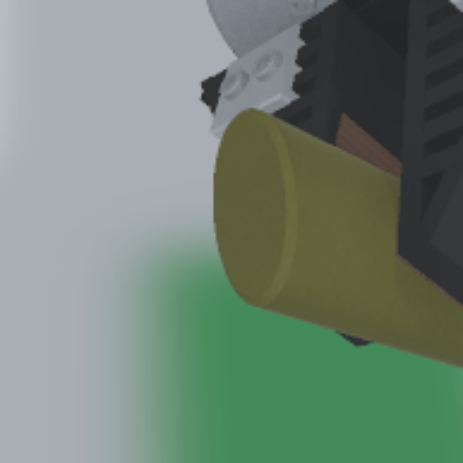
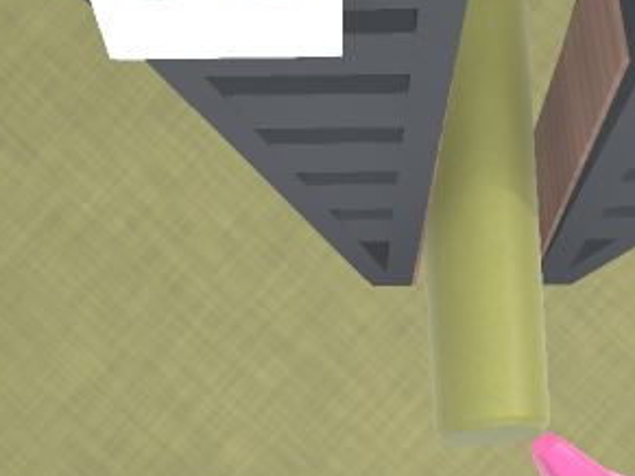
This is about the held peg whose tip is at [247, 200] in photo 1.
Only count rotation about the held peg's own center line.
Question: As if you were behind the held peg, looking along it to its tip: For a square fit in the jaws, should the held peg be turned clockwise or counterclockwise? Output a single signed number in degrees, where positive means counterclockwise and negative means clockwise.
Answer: 7

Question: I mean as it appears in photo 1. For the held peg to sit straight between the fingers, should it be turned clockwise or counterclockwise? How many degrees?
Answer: clockwise, 7 deg

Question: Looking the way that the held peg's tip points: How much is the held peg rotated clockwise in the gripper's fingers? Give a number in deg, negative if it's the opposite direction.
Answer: 7

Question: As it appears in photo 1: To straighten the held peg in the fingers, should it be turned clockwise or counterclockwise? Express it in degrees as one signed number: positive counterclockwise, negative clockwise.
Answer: -7
